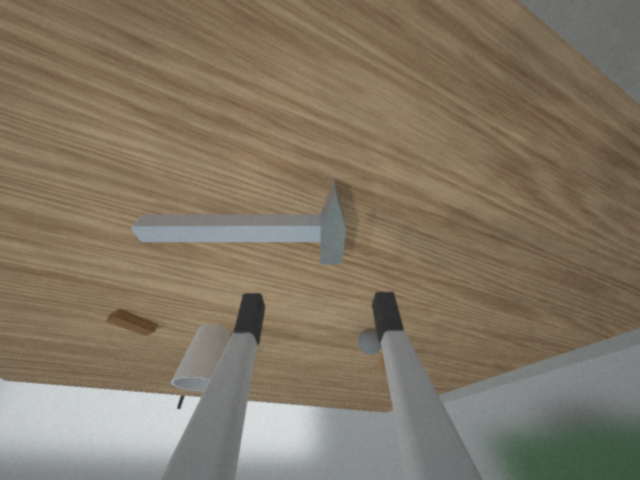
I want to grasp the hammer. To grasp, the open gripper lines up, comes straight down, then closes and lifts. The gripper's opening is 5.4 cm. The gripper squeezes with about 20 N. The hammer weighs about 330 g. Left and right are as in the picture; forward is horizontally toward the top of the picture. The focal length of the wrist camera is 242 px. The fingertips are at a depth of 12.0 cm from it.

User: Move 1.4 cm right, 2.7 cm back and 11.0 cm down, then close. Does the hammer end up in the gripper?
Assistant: Yes

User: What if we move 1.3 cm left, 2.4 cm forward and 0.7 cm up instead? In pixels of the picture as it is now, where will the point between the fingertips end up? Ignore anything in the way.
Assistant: (286, 284)

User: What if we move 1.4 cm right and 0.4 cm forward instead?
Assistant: (346, 295)

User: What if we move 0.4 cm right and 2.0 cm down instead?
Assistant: (326, 266)

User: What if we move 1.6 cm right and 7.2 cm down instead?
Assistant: (340, 209)

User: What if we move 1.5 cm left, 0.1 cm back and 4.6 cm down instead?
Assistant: (294, 237)

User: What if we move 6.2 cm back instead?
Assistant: (318, 348)

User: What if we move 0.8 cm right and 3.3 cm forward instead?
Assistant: (337, 255)
